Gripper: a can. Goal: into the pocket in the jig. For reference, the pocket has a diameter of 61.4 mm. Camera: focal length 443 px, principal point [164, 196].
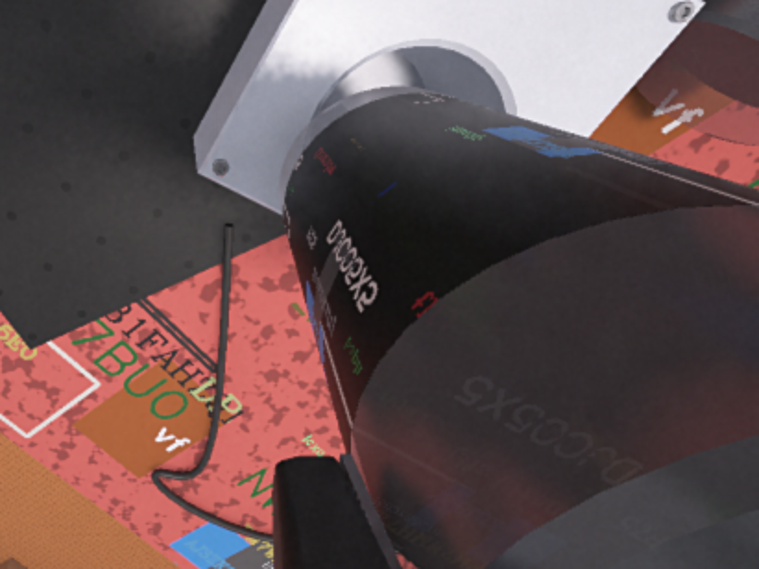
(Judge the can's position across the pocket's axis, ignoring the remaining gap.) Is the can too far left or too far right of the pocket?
left
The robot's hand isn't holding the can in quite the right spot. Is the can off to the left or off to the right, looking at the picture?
It's off to the left.
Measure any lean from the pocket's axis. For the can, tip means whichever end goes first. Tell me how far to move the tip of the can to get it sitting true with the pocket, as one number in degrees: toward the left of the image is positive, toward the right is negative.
6°
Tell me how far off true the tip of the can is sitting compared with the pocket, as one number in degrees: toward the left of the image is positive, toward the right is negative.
-6°
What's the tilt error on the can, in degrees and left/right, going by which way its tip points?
6° right
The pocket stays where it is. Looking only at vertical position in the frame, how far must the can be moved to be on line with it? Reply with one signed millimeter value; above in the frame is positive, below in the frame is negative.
+9 mm
